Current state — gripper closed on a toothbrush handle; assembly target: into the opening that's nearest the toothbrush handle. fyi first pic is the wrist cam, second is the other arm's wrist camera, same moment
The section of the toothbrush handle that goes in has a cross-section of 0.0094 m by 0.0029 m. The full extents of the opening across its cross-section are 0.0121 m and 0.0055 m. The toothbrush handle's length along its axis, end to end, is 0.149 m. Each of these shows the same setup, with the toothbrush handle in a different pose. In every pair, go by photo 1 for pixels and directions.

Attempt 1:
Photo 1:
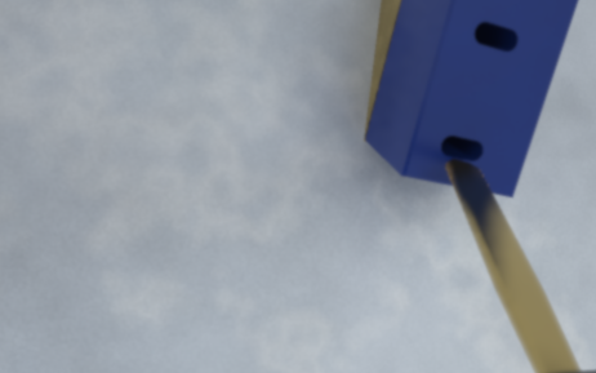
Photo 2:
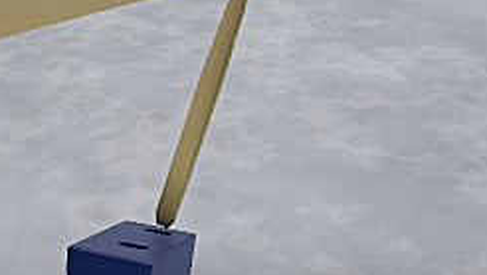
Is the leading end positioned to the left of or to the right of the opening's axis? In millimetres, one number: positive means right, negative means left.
-1.2
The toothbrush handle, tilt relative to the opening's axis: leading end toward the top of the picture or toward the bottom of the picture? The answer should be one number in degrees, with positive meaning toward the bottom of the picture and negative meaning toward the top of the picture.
-4
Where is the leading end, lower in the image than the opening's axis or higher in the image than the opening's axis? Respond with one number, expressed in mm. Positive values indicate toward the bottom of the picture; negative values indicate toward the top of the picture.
+3.3

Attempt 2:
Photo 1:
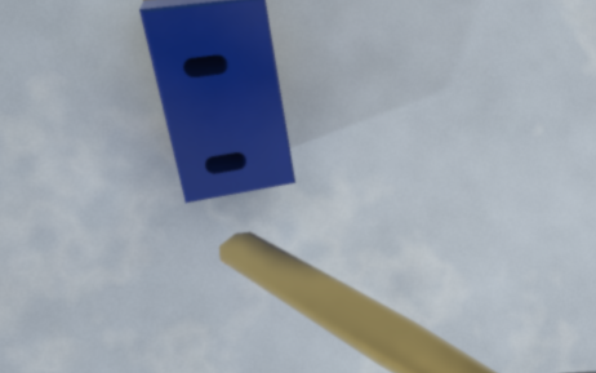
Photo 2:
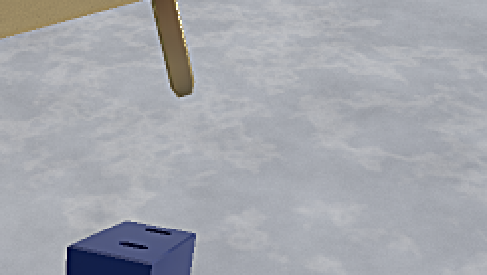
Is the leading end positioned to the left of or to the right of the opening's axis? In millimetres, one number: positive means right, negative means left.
-3.5
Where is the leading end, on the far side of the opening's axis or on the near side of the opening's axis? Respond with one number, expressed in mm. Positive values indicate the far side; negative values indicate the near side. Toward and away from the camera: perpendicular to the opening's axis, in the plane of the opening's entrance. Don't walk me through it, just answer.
+2.9
